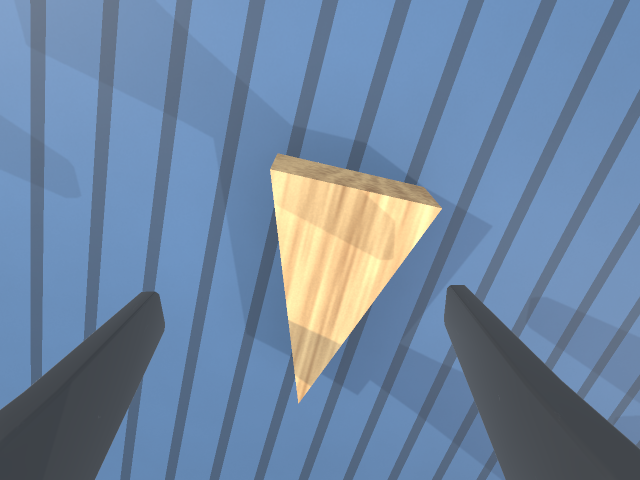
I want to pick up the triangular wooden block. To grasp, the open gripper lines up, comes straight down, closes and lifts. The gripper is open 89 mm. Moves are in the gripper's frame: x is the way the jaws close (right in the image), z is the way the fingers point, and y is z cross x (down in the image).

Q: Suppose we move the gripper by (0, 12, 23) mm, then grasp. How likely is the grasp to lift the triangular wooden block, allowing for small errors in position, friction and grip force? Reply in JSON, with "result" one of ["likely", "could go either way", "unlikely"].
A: {"result": "could go either way"}
